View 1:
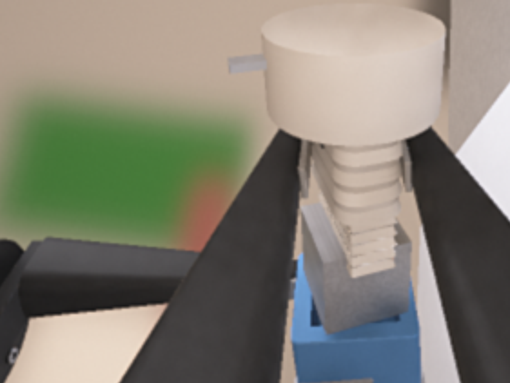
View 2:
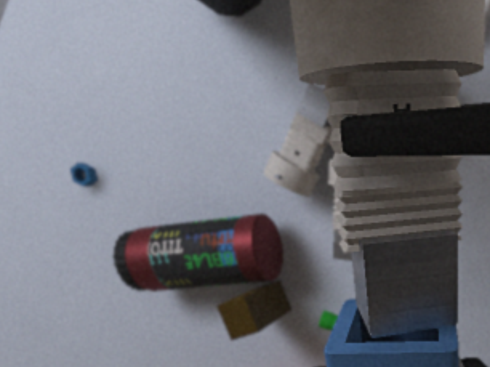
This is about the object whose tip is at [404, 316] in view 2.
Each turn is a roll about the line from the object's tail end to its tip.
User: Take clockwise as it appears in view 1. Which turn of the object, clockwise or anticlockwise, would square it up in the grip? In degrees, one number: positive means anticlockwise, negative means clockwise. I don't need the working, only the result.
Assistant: -17.3
